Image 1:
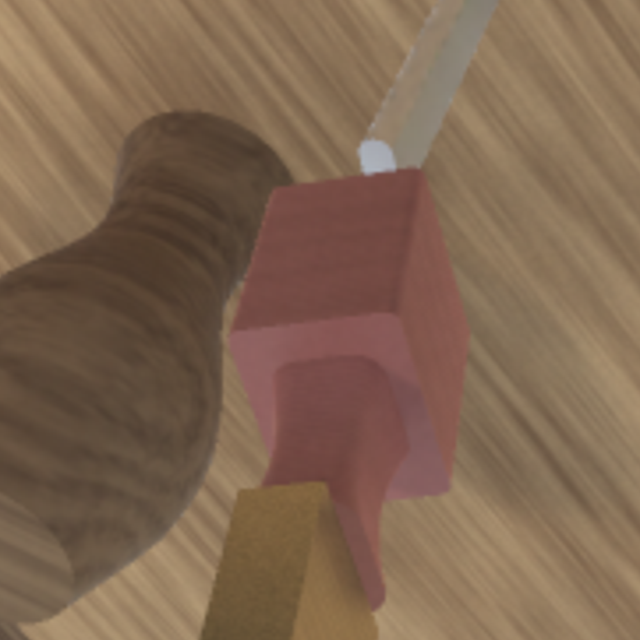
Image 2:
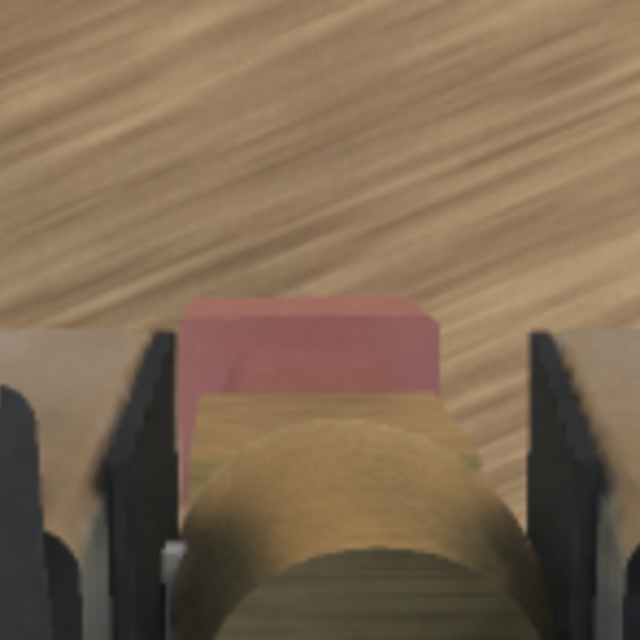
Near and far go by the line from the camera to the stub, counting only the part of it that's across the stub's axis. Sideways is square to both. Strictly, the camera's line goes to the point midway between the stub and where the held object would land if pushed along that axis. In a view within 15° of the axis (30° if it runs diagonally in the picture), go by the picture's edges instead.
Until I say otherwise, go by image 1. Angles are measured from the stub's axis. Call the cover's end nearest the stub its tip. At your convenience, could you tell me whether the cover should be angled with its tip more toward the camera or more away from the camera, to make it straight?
Toward
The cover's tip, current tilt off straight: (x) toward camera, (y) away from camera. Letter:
y
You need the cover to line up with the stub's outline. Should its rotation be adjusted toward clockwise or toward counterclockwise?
It should be adjusted toward clockwise.
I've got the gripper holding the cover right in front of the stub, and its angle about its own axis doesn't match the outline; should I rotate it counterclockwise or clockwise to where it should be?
Rotate it 4° clockwise.
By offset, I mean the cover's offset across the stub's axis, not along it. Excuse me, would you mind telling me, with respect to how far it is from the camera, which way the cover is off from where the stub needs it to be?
Too near the camera
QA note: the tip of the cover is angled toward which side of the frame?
Left
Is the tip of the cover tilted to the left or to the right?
The tip is tilted to the left.
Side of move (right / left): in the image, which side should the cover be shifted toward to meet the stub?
Left
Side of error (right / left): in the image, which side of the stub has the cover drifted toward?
Right
